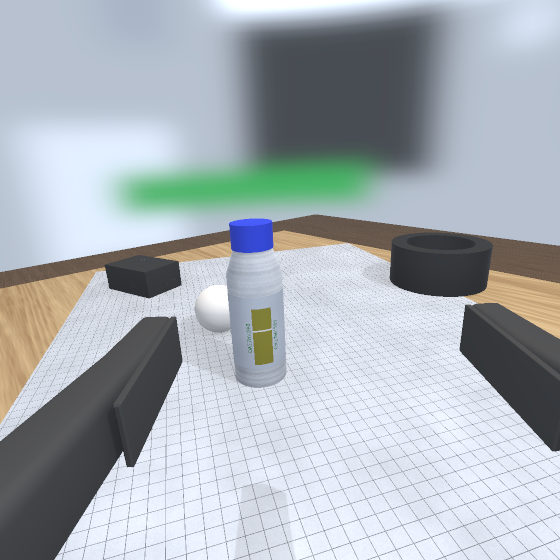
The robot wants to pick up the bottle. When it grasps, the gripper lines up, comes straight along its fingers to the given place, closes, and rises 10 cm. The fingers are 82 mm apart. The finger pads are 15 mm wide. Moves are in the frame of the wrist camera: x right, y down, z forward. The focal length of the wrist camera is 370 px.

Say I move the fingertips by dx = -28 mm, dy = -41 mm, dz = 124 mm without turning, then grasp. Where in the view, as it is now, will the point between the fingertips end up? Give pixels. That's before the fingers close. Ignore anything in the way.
(253, 239)

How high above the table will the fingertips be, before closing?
104 mm

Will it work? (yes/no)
no

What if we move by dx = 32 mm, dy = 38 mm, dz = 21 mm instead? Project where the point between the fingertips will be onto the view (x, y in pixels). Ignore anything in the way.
(404, 433)

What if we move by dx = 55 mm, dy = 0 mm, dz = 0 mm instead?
(510, 333)

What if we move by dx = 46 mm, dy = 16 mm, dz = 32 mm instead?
(433, 364)

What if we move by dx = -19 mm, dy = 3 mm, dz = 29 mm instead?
(261, 329)

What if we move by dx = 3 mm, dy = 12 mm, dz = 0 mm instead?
(330, 375)

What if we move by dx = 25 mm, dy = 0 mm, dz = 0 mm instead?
(407, 333)

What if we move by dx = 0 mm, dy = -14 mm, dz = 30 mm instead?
(311, 284)

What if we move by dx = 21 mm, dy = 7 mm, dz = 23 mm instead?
(373, 343)
